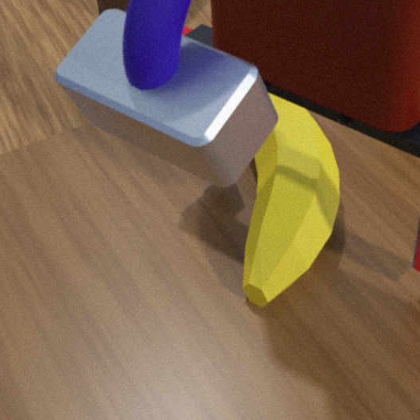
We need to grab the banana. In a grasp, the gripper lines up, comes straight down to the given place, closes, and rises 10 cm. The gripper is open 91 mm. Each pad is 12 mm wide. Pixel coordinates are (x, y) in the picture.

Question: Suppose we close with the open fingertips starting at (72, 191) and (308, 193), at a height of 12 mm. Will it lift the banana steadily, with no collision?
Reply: No
